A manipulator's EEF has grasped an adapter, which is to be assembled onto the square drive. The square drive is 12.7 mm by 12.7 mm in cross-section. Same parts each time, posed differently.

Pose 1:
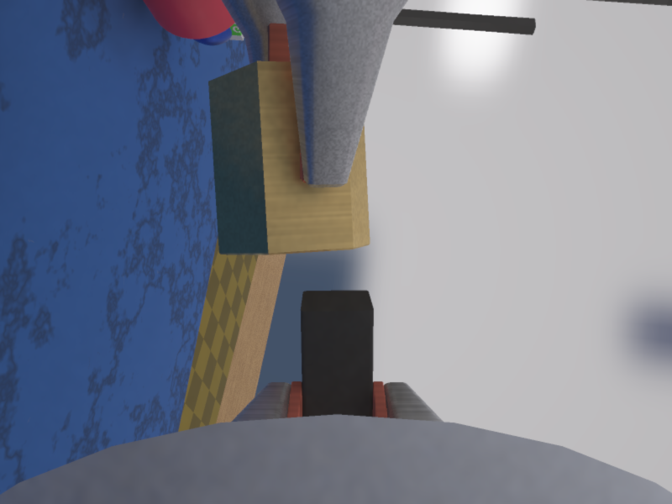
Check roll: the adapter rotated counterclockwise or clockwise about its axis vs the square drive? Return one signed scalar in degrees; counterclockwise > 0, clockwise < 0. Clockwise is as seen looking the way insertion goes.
+14
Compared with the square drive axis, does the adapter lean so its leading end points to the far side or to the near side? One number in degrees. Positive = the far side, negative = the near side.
-9
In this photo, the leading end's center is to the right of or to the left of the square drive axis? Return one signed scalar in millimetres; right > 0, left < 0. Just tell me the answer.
-7
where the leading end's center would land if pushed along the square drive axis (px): (298, 300)

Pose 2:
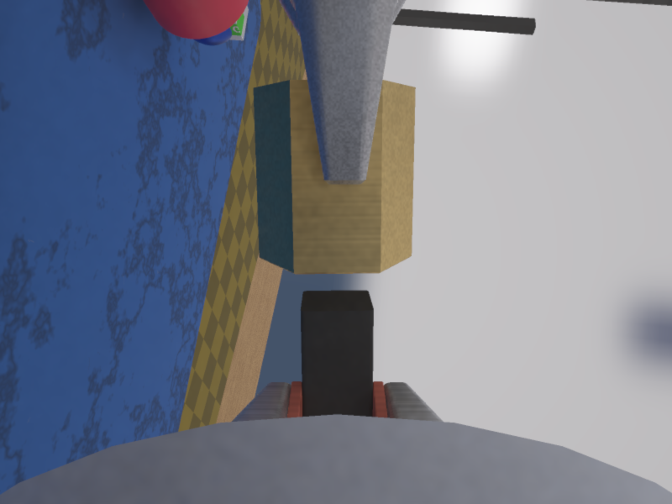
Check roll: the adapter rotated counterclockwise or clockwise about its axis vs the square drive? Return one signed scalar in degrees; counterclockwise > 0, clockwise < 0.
0
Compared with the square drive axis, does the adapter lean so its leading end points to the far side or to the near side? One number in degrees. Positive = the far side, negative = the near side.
0
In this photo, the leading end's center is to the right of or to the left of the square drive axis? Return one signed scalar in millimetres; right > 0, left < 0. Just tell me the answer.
0
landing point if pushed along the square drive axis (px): (335, 300)

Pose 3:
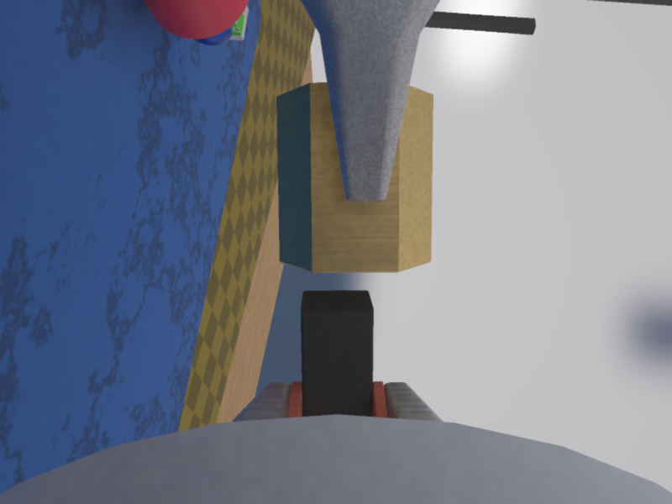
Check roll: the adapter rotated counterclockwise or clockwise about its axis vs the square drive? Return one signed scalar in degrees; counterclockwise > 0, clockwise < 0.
-3
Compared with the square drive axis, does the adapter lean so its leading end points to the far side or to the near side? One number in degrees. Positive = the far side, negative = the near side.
-5
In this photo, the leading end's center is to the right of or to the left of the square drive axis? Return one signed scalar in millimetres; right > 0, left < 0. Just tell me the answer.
+3
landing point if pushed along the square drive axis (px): (354, 299)

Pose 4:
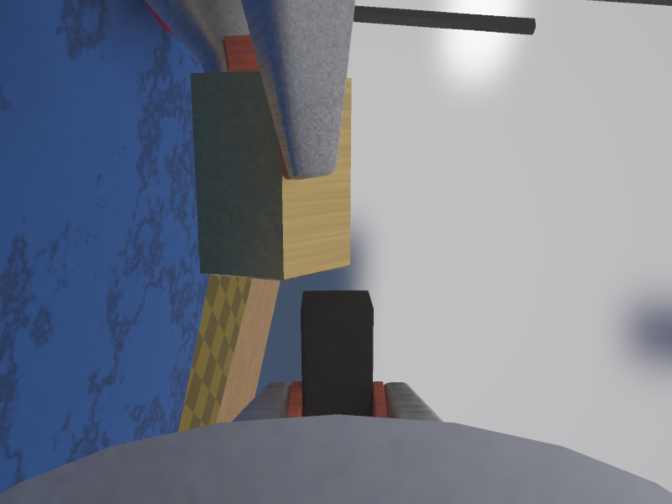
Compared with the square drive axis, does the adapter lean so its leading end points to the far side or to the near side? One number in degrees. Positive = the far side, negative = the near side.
0
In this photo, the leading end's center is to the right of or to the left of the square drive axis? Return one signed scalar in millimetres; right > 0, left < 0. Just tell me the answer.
-11
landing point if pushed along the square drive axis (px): (273, 308)

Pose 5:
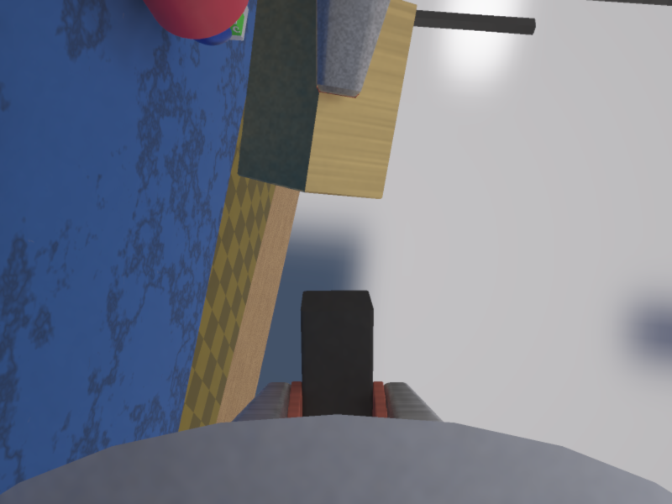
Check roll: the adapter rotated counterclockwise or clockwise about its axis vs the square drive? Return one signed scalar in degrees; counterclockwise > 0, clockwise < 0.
+26
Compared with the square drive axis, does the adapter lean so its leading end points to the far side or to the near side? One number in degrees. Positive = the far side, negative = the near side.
+2
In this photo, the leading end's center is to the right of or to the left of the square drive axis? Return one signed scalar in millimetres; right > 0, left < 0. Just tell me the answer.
-4
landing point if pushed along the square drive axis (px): (315, 300)

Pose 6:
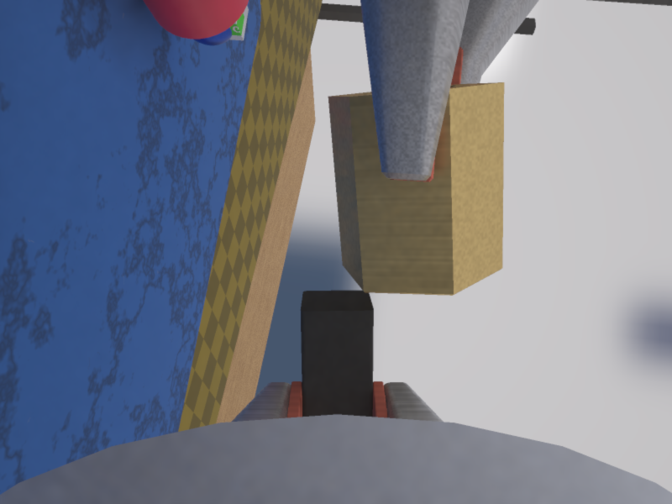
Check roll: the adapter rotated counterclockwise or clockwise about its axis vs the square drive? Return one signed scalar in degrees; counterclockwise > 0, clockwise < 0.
-18
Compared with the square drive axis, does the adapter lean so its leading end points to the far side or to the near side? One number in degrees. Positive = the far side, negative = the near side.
+6
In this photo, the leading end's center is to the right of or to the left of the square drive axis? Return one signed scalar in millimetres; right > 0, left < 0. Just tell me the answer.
+15
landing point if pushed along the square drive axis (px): (418, 307)
